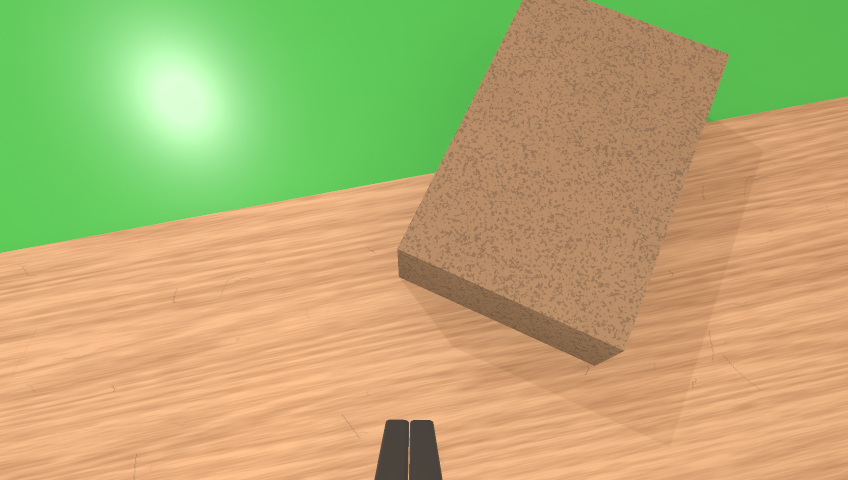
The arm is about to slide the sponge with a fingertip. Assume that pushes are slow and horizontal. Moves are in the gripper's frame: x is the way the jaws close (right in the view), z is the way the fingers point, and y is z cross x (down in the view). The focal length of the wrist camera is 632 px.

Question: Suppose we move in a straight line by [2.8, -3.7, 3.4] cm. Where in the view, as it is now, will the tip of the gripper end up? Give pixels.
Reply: [513, 263]

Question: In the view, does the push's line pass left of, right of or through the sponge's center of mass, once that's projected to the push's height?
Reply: Through it

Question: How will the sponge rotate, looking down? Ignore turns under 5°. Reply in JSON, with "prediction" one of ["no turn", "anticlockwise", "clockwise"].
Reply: {"prediction": "no turn"}
